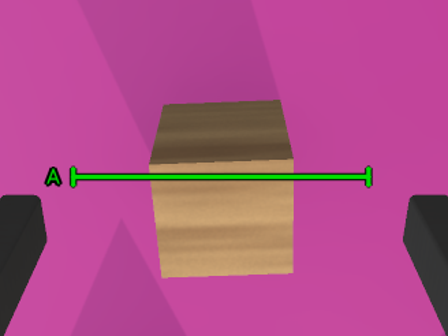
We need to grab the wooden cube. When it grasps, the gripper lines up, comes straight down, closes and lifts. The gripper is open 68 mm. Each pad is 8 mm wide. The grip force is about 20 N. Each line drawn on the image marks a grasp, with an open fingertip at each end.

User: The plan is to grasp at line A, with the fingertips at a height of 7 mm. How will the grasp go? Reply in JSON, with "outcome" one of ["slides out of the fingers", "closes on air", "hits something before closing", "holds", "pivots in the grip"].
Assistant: {"outcome": "holds"}
